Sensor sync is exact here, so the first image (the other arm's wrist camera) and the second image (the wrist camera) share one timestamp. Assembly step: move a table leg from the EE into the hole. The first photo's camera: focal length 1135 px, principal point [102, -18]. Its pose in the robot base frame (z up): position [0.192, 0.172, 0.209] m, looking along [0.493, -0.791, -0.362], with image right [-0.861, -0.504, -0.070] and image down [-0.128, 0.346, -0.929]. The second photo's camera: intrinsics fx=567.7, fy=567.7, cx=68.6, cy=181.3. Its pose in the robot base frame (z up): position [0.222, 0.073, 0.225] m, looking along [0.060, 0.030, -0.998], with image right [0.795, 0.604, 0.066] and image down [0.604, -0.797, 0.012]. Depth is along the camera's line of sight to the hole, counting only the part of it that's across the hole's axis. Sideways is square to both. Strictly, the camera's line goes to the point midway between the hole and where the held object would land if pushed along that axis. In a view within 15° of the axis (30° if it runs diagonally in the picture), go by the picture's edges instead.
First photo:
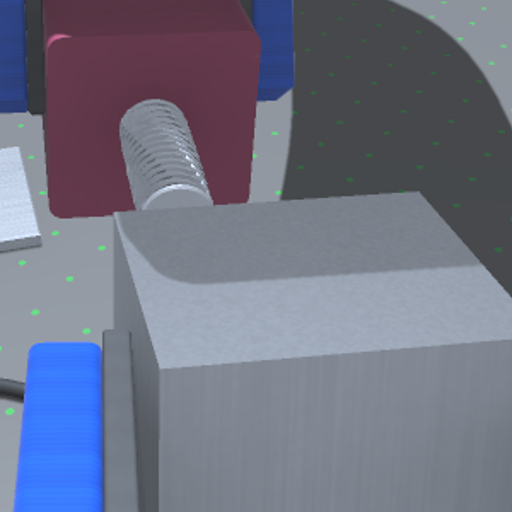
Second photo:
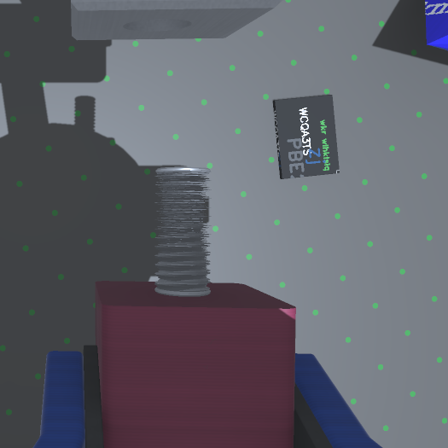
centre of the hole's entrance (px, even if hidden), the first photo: [269, 318]
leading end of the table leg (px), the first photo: [177, 219]
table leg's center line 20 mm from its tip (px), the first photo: [149, 116]
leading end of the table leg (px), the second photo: [183, 168]
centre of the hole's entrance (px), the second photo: [157, 25]
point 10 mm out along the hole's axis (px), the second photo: [157, 98]
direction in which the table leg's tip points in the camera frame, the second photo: [0.02, -1.00, 0.05]
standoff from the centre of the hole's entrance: 19.9 mm
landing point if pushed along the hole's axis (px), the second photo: [183, 26]
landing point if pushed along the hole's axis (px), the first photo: [224, 333]
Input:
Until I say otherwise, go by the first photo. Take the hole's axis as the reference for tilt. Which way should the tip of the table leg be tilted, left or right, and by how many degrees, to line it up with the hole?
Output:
Right, 4 degrees
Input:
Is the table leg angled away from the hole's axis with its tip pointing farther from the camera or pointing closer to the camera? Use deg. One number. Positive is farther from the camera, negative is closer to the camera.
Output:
7
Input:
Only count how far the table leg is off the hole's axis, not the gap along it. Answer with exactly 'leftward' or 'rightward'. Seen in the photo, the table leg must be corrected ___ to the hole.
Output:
rightward
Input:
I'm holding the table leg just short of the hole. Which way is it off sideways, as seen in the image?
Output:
Left.
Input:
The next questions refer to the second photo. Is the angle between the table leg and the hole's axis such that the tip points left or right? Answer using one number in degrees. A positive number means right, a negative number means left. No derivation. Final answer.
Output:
0
